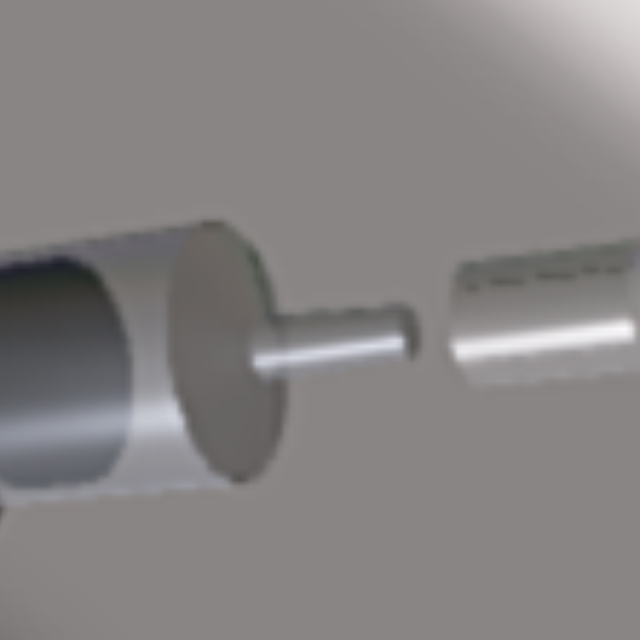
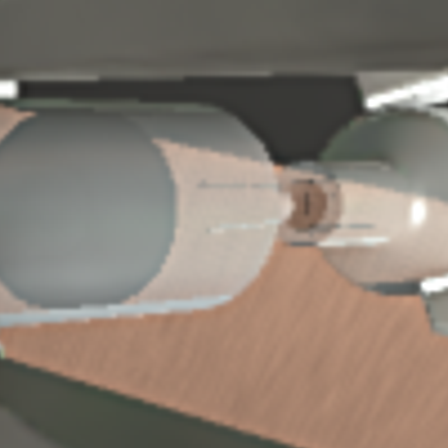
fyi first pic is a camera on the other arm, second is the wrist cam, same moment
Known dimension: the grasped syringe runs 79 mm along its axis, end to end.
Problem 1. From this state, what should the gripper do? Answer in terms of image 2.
It's lined up and straight, so push it straight in.

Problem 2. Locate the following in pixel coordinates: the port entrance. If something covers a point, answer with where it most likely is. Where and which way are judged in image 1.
(472, 324)

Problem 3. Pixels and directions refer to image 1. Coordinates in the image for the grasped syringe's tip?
(410, 330)

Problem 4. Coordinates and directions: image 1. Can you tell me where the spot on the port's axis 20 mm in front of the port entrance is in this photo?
(234, 351)

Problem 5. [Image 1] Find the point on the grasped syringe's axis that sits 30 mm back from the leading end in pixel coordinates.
(71, 371)

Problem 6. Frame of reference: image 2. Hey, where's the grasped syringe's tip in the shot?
(275, 205)

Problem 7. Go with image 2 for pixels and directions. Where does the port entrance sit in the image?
(302, 204)

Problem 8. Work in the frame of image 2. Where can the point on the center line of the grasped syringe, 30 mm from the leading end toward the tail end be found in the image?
(90, 210)

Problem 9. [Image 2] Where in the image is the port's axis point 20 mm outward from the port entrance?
(187, 207)

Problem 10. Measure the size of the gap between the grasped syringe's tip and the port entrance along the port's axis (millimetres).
5.0 mm

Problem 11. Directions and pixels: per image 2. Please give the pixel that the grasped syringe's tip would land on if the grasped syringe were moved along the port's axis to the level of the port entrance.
(302, 204)

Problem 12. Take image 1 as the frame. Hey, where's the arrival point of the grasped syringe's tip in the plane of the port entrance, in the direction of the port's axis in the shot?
(472, 323)
